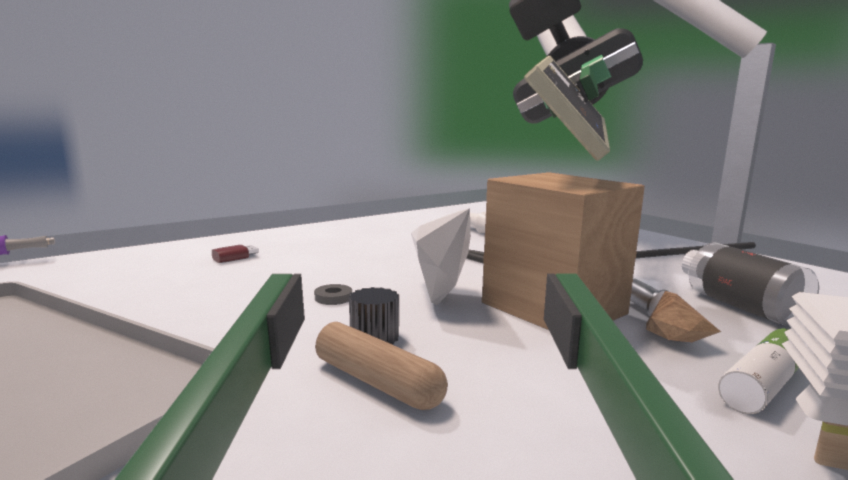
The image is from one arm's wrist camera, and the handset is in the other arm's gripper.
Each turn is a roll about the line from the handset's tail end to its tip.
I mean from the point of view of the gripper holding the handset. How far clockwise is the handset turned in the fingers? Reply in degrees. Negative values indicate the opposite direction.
15

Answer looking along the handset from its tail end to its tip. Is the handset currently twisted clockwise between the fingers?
yes
